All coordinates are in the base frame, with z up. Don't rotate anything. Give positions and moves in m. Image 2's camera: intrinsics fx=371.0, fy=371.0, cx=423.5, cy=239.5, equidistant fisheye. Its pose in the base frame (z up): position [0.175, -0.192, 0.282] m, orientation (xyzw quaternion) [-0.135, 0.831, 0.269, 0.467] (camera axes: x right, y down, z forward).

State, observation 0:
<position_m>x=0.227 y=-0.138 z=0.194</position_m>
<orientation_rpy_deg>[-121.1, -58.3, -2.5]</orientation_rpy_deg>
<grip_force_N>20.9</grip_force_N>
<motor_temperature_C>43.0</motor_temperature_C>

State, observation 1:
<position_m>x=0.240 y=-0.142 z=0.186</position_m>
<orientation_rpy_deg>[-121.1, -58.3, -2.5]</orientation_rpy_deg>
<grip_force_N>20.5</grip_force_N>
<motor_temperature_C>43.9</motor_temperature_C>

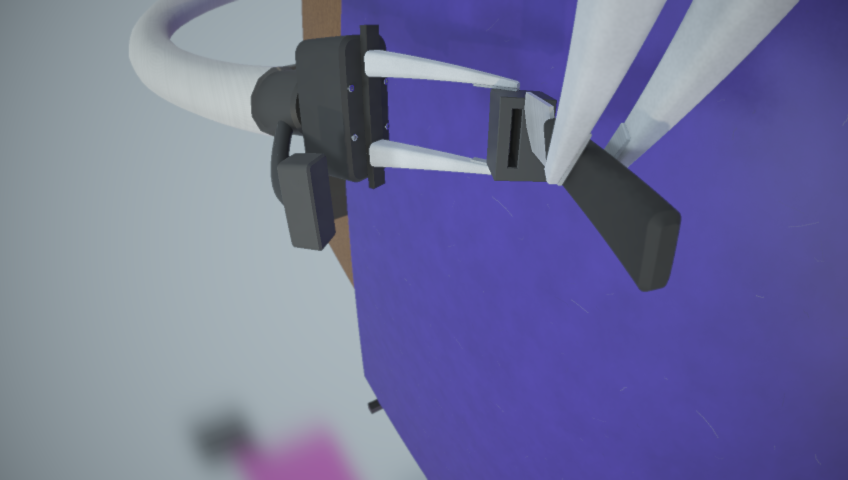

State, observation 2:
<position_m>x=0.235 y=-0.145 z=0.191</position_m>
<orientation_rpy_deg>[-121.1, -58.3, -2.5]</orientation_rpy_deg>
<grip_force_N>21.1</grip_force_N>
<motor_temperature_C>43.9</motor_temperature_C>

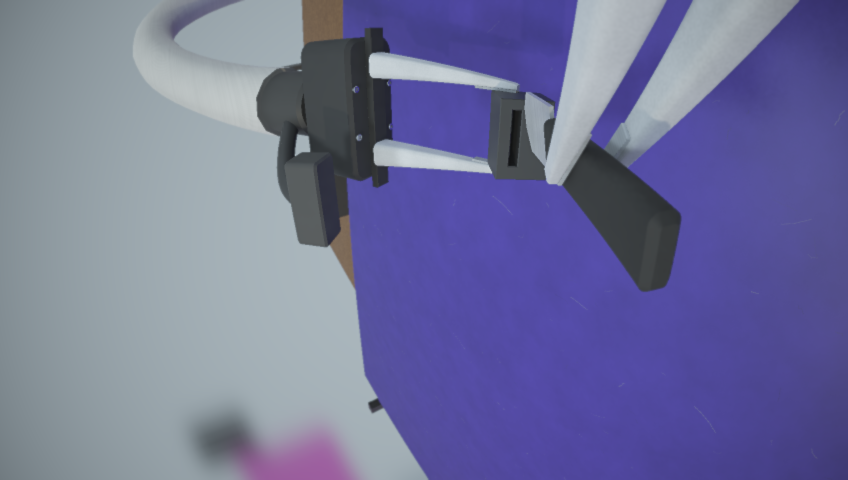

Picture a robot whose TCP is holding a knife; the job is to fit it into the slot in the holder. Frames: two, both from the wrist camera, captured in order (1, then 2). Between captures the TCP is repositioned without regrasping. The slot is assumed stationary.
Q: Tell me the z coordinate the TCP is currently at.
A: 0.191

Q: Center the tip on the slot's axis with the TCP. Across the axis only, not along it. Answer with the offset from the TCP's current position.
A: x=-0.001 y=0.015 z=0.001

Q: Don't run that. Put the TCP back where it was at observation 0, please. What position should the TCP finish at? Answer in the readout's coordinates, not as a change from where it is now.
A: x=0.227 y=-0.138 z=0.194
